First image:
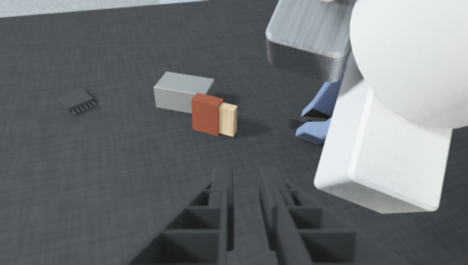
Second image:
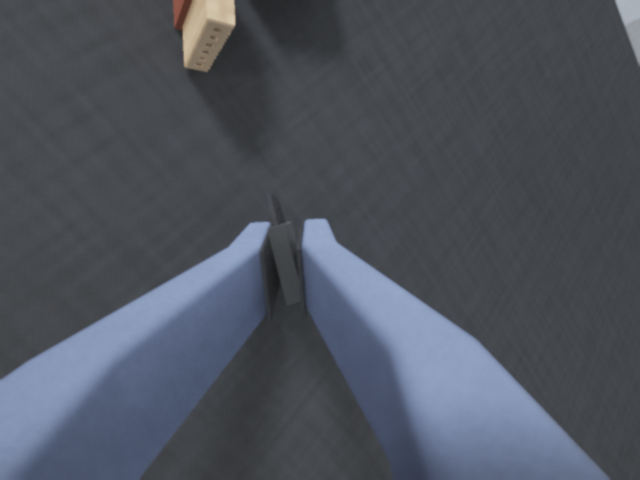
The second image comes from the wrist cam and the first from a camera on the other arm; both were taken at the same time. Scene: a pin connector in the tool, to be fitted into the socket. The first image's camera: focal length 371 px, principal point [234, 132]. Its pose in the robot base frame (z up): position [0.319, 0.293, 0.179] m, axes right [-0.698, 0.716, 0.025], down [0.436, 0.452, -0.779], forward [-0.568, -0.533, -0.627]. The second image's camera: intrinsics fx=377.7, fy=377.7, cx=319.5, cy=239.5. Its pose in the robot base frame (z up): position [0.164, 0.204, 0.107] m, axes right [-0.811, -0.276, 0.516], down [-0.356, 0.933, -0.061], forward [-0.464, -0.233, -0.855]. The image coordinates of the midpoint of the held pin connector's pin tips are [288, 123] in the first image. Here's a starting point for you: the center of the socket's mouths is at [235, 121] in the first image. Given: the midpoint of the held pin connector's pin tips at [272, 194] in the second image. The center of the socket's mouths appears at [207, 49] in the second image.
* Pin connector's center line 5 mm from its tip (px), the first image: [295, 123]
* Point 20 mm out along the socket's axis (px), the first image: [261, 128]
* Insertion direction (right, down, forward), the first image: [-0.93, -0.25, 0.27]
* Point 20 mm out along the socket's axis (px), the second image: [211, 127]
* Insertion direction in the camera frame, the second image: [-0.06, -1.00, 0.04]
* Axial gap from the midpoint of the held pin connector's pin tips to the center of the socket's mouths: 36.0 mm
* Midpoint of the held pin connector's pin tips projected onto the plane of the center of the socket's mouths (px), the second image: [265, 66]
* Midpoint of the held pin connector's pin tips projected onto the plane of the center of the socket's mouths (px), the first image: [243, 111]

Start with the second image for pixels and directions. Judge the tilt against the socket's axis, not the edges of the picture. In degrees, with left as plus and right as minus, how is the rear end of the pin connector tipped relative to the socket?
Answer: -12°

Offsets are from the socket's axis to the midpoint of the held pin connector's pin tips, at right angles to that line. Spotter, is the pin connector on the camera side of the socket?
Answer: No

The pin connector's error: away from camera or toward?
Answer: Away from the camera.

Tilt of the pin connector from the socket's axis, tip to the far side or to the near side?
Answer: Near side

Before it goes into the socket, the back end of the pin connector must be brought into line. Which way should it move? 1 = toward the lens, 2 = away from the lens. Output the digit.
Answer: 1

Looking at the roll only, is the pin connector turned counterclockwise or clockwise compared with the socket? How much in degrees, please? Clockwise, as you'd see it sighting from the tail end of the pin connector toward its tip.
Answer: Counterclockwise, 32°

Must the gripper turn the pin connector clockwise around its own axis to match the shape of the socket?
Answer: Yes
